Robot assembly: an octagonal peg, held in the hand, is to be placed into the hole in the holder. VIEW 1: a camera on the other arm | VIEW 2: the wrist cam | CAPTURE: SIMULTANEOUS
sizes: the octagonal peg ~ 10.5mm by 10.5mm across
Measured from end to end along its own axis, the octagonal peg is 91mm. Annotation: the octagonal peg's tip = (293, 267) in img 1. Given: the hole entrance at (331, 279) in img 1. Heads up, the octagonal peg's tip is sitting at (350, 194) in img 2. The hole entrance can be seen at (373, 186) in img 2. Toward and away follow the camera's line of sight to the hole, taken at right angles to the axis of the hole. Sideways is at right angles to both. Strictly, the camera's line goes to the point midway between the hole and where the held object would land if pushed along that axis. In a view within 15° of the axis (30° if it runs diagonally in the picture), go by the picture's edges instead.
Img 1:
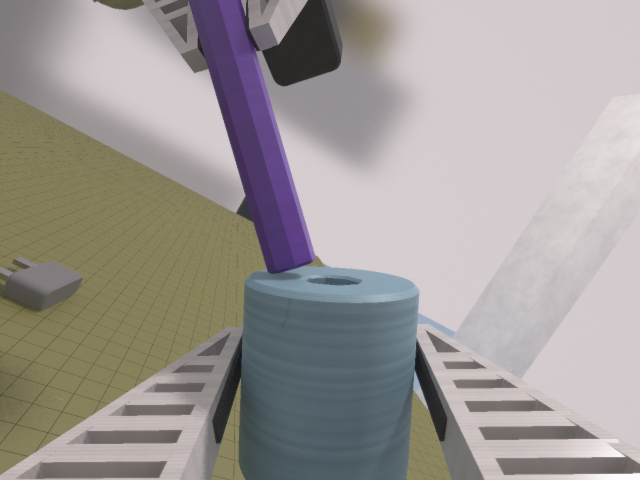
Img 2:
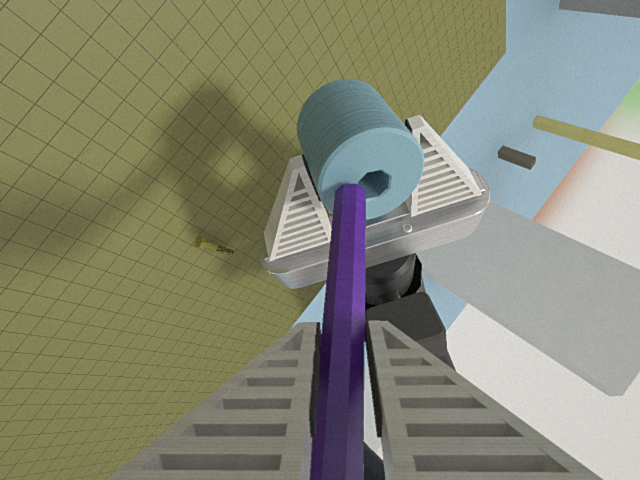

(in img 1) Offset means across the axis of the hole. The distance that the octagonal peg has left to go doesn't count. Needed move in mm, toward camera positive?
2.3 mm

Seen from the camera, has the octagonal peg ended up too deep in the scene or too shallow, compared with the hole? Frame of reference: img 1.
Too deep

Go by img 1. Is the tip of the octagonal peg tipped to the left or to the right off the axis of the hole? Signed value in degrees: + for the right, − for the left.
+19

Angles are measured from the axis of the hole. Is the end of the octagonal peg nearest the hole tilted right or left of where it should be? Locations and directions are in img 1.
right

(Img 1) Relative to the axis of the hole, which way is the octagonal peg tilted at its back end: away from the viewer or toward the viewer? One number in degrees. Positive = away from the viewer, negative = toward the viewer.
+3

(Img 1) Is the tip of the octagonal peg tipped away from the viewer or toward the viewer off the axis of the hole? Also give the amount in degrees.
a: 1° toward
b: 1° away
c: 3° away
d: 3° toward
d

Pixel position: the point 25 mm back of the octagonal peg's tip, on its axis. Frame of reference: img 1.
(262, 161)

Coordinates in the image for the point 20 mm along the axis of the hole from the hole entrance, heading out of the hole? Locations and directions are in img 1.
(336, 188)

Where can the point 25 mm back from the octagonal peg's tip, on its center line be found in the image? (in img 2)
(347, 250)

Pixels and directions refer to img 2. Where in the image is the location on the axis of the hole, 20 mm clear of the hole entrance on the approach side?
(395, 224)

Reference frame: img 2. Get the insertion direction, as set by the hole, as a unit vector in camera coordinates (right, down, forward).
[-0.23, -0.70, 0.67]

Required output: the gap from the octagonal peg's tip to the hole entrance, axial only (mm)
1.9

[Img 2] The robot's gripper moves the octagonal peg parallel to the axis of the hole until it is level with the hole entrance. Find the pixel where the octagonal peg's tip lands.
(349, 190)

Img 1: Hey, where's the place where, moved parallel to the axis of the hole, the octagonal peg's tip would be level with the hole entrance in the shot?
(292, 276)
